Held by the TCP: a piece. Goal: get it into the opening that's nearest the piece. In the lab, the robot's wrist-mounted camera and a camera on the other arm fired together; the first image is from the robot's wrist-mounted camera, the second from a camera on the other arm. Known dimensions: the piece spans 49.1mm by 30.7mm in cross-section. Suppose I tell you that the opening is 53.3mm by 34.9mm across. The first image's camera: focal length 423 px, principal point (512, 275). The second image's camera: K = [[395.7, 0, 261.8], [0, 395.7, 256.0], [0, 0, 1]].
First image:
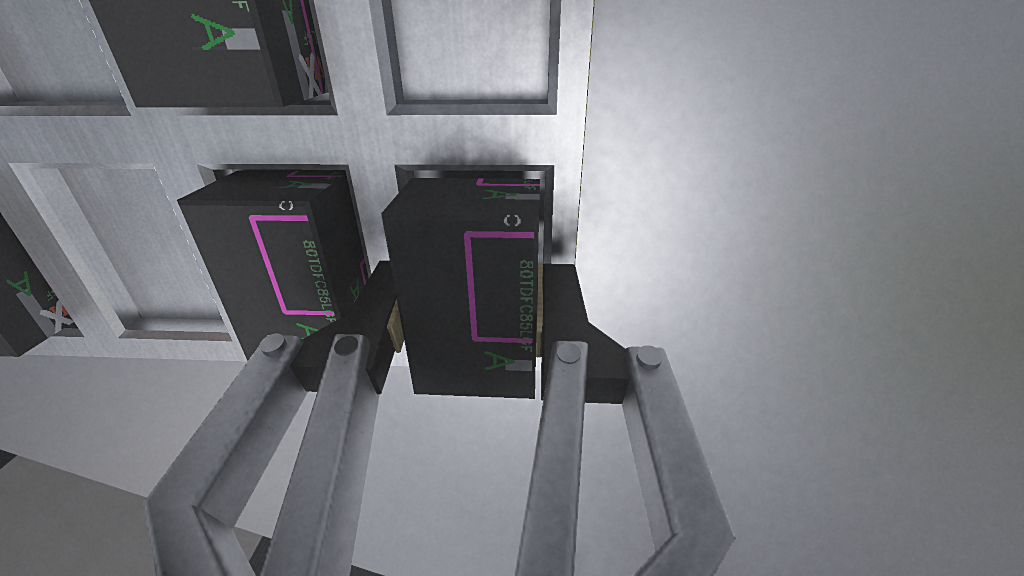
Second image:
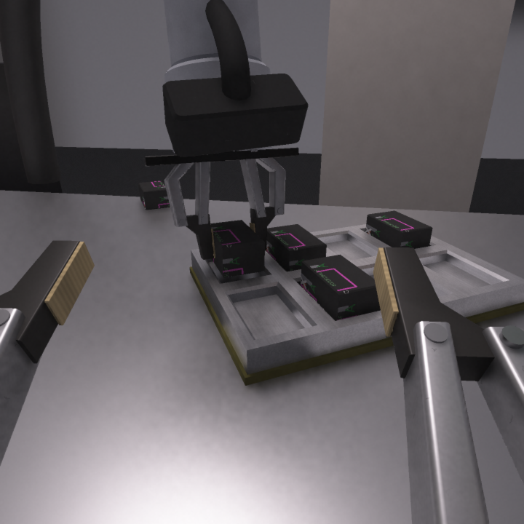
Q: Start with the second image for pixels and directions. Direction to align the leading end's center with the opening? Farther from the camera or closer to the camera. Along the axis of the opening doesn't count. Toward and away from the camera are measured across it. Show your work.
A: The second image: leading end at (233, 261), opening at (234, 262)
The first image: leading end at (480, 266), opening at (479, 268)
Let g be the gap along the axis, d the offset away from the second image's camera, and s the offset to the right in the second image
s ≈ -0.1 mm
In the second image it looks 1.2 mm out along the axis: 0.9 g + 0.43 d = 1.2
In the first image it looks -0.5 mm out along the axis: 0.51 g + 0.86 d - 0.03 s = -0.5
Solving: g = 2.3 mm, d = -1.9 mm
Final answer: farther
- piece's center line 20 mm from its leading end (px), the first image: (469, 309)
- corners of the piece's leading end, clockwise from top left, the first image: (416, 180), (536, 181), (533, 337), (436, 334)
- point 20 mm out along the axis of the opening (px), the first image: (469, 310)
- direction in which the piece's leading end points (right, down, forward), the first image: [0.06, -0.51, 0.86]
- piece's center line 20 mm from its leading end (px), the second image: (233, 236)
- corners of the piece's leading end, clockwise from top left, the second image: (207, 252), (242, 247), (263, 271), (224, 277)
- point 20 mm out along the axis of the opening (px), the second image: (233, 238)
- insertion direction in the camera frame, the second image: [0.00, 0.91, 0.41]
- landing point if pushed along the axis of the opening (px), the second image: (234, 263)
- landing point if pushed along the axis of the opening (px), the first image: (481, 262)
